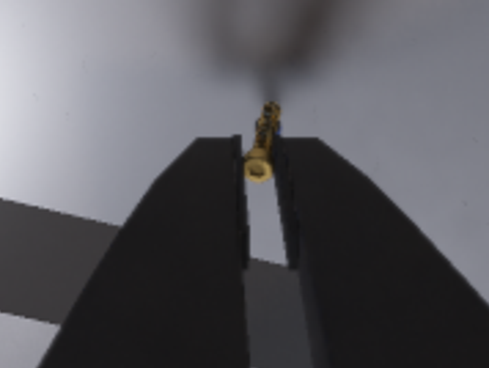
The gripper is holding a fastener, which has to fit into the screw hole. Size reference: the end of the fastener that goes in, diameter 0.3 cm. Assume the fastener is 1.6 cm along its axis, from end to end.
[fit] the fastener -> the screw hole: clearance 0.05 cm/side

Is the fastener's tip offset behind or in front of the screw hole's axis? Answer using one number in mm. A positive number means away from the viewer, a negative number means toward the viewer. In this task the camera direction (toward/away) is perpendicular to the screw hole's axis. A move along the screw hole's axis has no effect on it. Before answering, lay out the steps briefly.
Tip at (272, 109), screw hole at (267, 127)
Gap along the axis ≈ 0.3 mm
Pushed straight in, it lands at (272, 108)
Its miss has a component of 19.3 px toward the viewer
Scale that way ≈ 5.3 px/mm
Offset = 19.3 / 5.3 = 3.6 mm
Final answer: -3.6
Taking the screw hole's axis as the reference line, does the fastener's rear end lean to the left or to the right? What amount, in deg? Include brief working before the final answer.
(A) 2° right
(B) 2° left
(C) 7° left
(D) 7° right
Tip at (272, 109)
10 mm back along its center line: (263, 145)
If it were straight, that would be at (271, 145)
The difference has a component of 8.6 px to the left
At about 6.8 px/mm, that's 8.6 / 6.8 = 1.3 mm
Its rear end leans asin(1.3 / 10) = 7° that way, so its tip points to the right
Final answer: C
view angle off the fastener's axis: 33°
